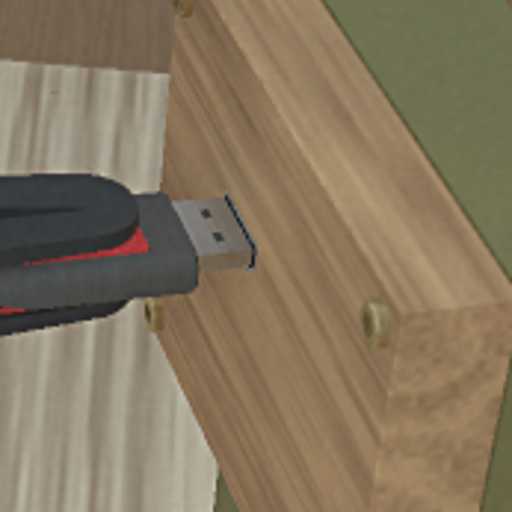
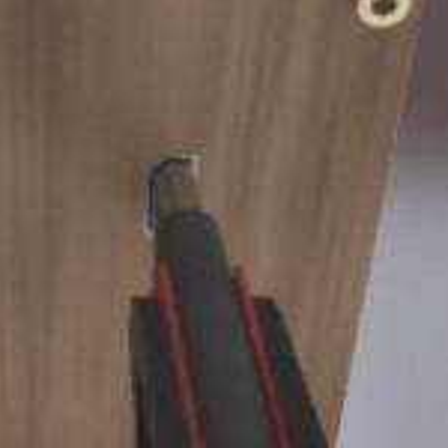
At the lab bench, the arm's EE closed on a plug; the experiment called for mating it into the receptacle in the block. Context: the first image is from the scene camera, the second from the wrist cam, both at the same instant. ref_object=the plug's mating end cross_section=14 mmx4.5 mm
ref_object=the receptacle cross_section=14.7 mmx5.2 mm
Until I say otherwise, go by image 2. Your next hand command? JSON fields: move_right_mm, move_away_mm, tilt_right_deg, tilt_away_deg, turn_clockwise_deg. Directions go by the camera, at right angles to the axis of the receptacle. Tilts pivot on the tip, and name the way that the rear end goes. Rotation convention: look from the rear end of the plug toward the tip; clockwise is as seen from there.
{"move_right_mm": 0.0, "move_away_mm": 0.0, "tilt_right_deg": 0, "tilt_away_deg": 0, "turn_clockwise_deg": 0}

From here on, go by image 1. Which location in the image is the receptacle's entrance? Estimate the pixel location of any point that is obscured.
(239, 235)

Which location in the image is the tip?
(238, 235)

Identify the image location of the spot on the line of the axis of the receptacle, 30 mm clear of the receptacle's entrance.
(41, 255)

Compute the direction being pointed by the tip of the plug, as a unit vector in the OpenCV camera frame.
[0.94, -0.12, 0.33]

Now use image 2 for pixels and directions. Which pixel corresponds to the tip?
(169, 201)

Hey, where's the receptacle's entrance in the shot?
(168, 200)

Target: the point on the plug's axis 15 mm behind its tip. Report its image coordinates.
(192, 313)

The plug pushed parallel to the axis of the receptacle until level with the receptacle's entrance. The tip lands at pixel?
(168, 200)

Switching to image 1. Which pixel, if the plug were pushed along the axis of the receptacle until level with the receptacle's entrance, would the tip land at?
(239, 235)

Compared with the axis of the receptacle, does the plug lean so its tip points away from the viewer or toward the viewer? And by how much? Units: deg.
0.0 deg
